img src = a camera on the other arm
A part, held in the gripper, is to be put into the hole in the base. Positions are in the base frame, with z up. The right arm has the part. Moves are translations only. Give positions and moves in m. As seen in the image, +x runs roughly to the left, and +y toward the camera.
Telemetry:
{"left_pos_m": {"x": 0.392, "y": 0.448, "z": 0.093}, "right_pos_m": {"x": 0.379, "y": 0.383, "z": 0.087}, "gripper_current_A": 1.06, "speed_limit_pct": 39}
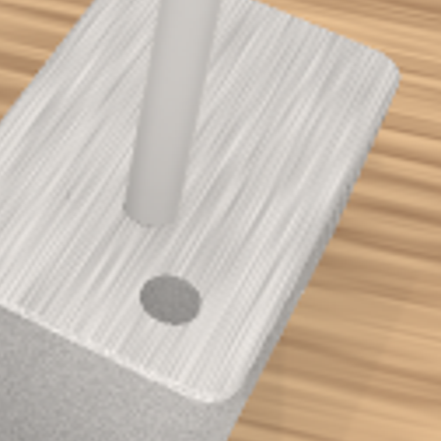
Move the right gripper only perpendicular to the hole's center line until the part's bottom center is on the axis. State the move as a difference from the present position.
{"x": -0.003, "y": 0.010, "z": 0.000}
